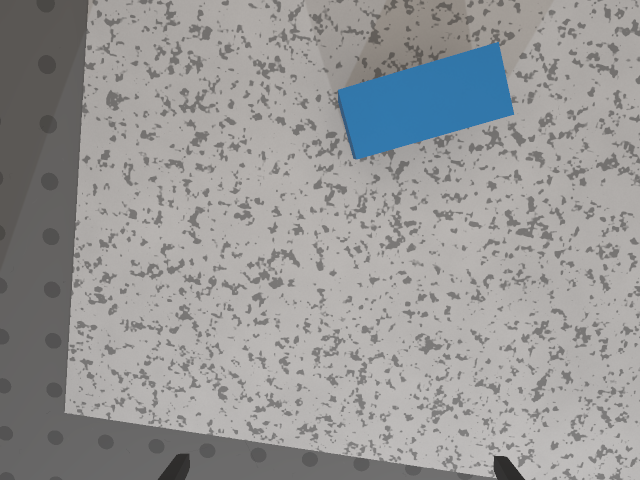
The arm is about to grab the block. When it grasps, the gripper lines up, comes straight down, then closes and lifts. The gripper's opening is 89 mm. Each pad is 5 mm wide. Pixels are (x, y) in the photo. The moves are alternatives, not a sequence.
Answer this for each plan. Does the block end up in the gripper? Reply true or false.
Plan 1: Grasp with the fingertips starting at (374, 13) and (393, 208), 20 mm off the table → true
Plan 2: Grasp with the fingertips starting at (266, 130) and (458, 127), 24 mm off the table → false
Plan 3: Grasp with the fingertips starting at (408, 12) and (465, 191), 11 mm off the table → true
